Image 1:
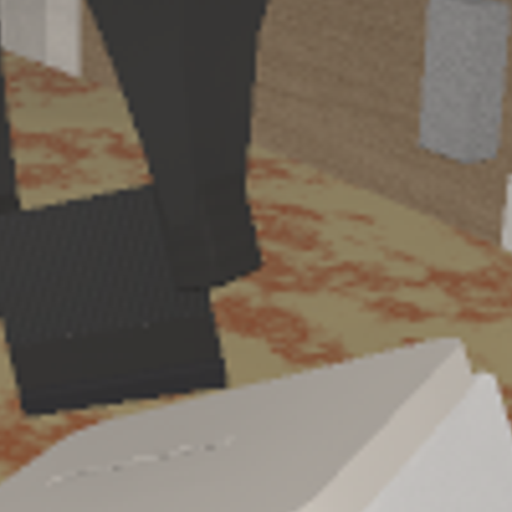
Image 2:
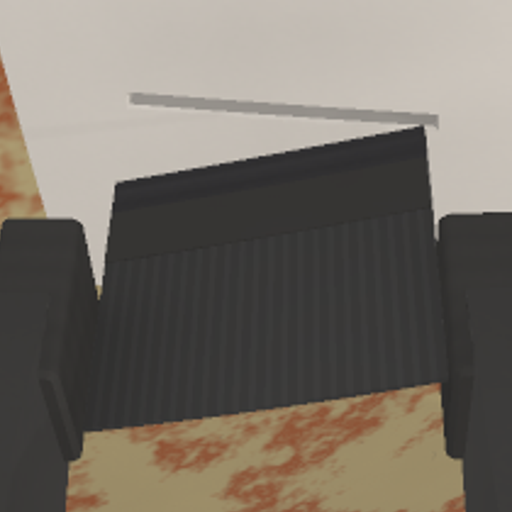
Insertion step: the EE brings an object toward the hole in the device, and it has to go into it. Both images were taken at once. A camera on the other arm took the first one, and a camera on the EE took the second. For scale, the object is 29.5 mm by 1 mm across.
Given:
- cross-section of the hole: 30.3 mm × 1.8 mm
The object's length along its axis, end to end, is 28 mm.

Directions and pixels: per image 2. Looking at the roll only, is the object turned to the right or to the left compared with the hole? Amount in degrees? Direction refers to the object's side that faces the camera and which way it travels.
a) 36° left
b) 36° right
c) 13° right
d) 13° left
d

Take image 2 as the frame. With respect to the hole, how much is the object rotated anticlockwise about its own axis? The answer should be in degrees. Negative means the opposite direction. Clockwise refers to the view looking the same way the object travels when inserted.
13

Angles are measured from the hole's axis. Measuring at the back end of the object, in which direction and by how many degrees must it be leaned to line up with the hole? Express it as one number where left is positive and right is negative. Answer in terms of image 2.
+6°

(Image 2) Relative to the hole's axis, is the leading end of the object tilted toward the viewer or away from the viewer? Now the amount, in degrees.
Away, 7°

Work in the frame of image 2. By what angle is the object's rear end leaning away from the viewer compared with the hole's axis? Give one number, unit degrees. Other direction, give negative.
-7

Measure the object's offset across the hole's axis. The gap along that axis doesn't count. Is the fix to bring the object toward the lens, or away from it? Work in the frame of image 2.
Away from the lens, 2.1 mm.

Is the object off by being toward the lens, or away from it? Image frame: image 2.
Toward the lens, 2.1 mm.

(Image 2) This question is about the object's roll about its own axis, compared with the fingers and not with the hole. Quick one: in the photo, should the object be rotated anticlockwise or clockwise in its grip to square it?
It should be rotated clockwise in its grip.
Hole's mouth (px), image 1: (137, 461)
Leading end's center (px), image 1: (124, 402)
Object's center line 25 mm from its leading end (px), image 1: (82, 219)
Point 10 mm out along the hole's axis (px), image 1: (110, 392)
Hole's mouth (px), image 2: (279, 111)
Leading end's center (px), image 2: (267, 159)
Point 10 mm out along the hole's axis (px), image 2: (265, 192)
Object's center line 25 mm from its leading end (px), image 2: (261, 380)
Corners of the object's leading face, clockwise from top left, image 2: (118, 181), (420, 125), (422, 133), (122, 188)
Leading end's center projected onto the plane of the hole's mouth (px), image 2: (278, 97)
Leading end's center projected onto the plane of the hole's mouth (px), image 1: (145, 455)
